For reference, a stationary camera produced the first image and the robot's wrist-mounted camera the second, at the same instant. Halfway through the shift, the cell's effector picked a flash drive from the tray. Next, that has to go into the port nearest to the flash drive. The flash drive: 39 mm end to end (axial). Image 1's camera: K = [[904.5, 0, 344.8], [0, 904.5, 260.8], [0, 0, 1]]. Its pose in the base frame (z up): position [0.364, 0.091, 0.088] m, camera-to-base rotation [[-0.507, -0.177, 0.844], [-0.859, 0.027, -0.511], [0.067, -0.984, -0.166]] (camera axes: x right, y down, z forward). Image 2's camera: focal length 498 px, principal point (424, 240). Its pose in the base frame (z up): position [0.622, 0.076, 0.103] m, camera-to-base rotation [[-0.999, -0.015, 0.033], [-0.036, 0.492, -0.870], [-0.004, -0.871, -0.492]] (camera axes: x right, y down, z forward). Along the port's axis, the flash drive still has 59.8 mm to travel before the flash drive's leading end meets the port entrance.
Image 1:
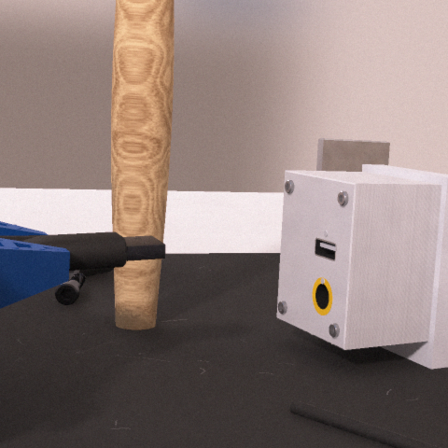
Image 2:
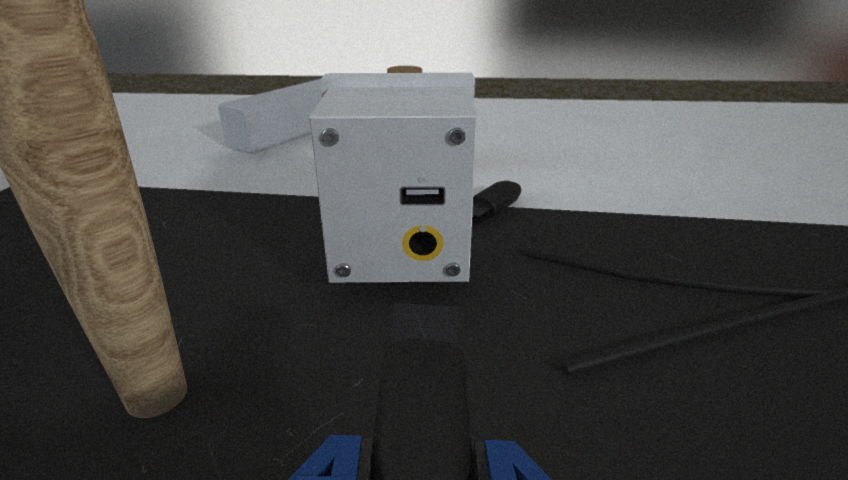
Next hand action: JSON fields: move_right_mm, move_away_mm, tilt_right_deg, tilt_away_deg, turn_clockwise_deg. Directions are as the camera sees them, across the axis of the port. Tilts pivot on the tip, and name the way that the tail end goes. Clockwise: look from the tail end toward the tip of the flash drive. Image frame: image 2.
{"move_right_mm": -0.1, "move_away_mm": 2.5, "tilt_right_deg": 1, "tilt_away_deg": -2, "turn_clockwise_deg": -4}
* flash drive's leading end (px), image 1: (158, 246)
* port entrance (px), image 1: (325, 249)
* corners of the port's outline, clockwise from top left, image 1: (316, 238), (335, 244), (334, 260), (315, 253)
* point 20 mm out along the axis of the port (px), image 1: (273, 251)
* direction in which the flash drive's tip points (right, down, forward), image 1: [0.85, -0.07, 0.52]
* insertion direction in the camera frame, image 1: [0.84, -0.03, 0.55]
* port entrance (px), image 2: (422, 196)
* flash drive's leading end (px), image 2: (425, 313)
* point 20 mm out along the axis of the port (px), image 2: (423, 227)
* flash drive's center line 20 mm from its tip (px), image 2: (423, 394)
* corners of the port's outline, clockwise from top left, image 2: (401, 188), (444, 187), (443, 203), (401, 204)
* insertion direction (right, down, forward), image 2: [-0.01, -0.49, 0.87]
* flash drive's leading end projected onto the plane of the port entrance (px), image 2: (422, 188)
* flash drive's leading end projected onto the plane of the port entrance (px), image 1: (325, 242)
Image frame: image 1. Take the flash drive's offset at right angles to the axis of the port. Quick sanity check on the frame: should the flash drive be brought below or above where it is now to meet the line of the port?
Below
